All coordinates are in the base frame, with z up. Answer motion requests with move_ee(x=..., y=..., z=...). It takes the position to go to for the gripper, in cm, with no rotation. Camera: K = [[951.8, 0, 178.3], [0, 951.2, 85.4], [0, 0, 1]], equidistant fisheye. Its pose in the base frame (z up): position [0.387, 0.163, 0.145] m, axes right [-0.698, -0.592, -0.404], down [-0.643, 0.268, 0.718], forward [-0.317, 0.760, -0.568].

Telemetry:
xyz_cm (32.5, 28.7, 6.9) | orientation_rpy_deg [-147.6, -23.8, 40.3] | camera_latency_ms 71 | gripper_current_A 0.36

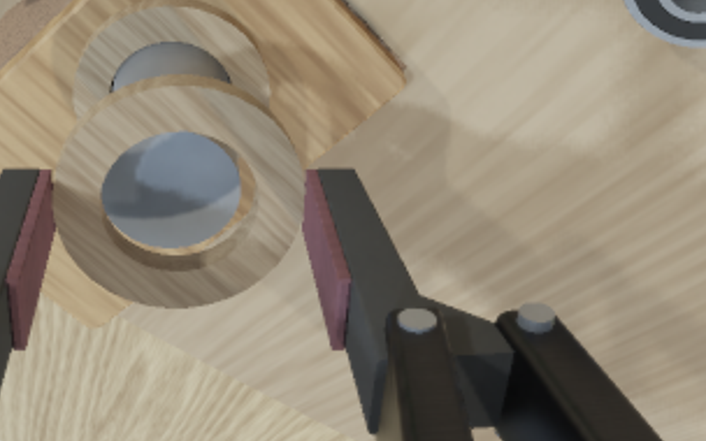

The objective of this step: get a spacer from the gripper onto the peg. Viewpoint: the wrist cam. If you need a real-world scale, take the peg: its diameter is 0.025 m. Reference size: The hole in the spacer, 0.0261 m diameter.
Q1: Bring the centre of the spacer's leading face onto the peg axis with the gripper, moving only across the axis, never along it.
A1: move_ee(x=32.3, y=29.0, z=7.1)
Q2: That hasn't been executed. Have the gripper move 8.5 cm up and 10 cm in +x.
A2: move_ee(x=42.5, y=28.7, z=15.4)
